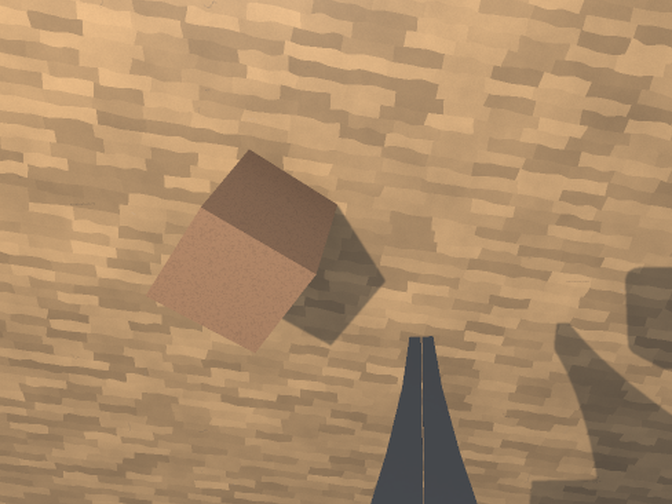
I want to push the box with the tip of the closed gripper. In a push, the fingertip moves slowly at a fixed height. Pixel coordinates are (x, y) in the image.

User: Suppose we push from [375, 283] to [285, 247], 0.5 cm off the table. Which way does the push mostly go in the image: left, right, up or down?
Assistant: left

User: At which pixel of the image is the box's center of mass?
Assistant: [251, 245]

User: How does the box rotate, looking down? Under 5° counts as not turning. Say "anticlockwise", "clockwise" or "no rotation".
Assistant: clockwise
